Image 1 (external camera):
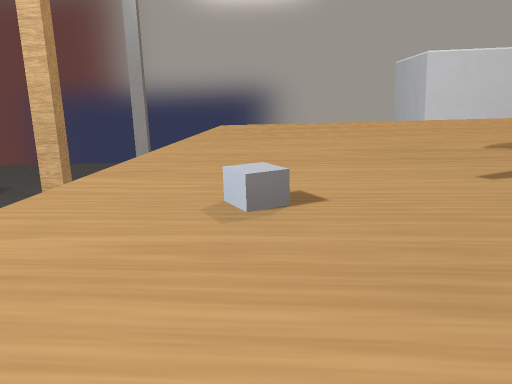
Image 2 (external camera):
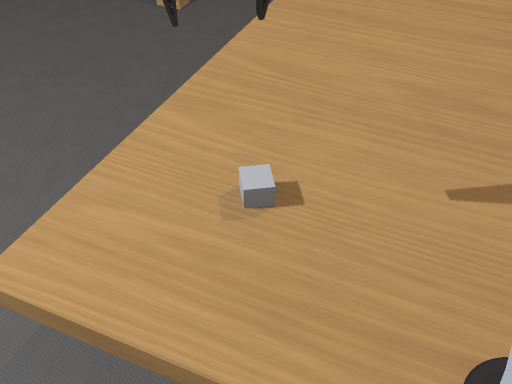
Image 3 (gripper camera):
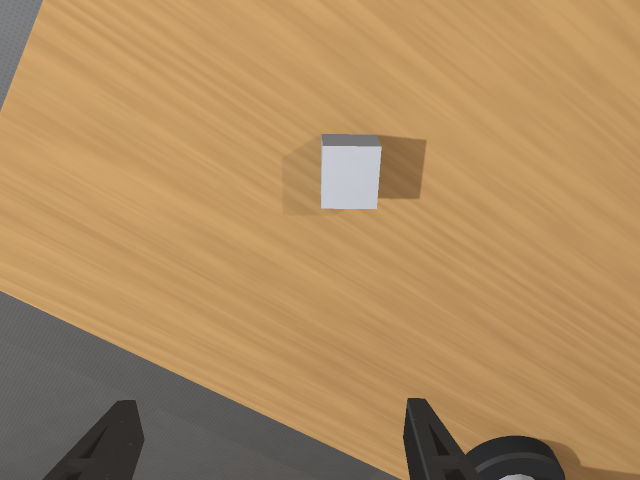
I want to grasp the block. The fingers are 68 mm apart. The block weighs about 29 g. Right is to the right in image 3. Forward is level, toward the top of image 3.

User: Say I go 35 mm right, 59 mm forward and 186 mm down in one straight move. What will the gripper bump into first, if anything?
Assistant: Nothing
